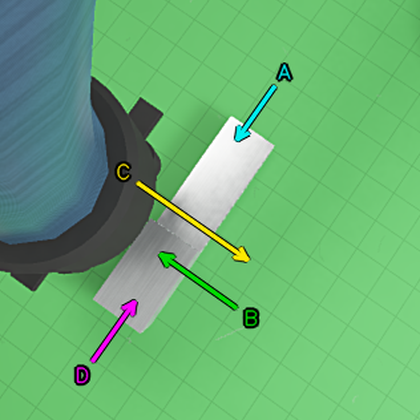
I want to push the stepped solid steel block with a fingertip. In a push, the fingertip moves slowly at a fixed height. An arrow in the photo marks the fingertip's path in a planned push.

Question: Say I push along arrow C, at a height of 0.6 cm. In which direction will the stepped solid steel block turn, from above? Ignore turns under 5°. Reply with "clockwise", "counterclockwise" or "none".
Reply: clockwise
